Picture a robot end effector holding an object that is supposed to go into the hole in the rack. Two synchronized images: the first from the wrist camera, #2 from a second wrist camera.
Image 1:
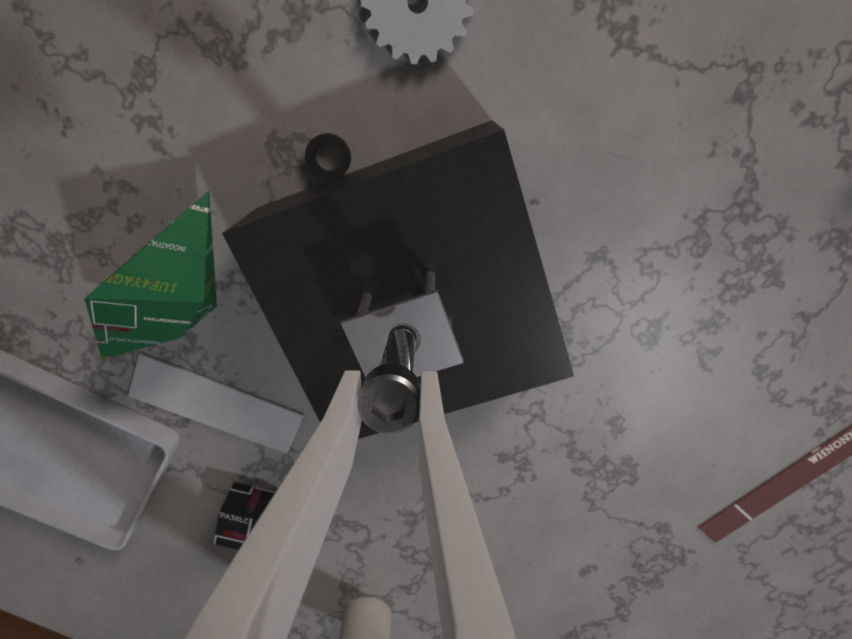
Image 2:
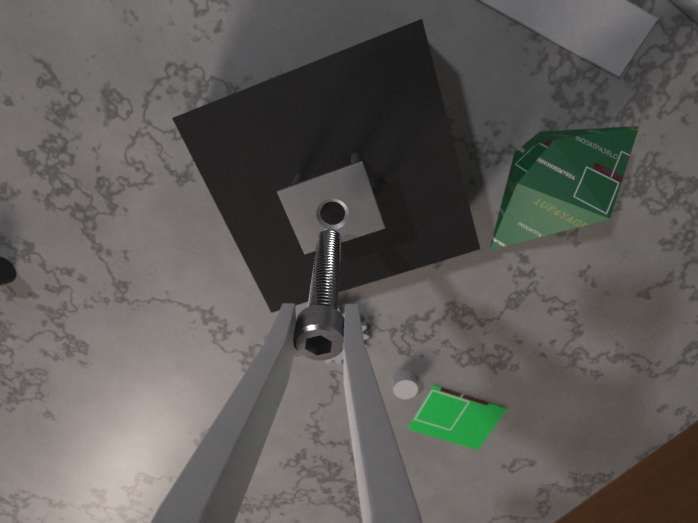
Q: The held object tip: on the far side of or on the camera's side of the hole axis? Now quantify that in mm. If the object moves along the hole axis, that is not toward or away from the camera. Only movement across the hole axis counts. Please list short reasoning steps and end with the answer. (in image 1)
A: Image 1: tip at (401,342), hole at (402,339)
Image 2: tip at (329,238), hole at (332,214)
Let g be the gap along the axis, d the offset away from image 1's camera, and s the offset to the right in image 1
s ≈ -0.1 mm
In image 1 it looks 1.1 mm out along the axis: 0.44 g + 0.9 d = 1.1
In image 2 it looks 11.7 mm out along the axis: 0.34 g - 0.94 d + 0.02 s = 11.7
Solving: g = 16.1 mm, d = -6.6 mm
Answer: Camera's side, 6.6 mm
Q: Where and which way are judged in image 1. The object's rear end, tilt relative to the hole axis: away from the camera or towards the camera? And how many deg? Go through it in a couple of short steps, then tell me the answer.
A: If it were straight, the object would be seen about 27° from end-on
It's seen about 16° from end-on
Its rear end leans 27 - 16 = 11° towards the camera, so its tip points away from the camera
Answer: Towards, 11°
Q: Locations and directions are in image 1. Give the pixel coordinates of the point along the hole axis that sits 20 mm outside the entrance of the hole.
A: (399,361)
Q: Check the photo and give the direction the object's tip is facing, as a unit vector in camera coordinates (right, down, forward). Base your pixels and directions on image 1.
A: [0.01, -0.23, 0.97]
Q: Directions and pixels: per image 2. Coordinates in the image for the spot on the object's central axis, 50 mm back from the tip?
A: (322,309)
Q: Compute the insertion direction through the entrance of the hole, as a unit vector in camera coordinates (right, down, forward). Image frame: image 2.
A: [0.02, -0.44, 0.90]
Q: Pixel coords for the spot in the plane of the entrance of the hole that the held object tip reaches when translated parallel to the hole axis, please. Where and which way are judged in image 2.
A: (331,226)
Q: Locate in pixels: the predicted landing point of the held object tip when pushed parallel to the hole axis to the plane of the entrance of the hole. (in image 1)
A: (403,326)
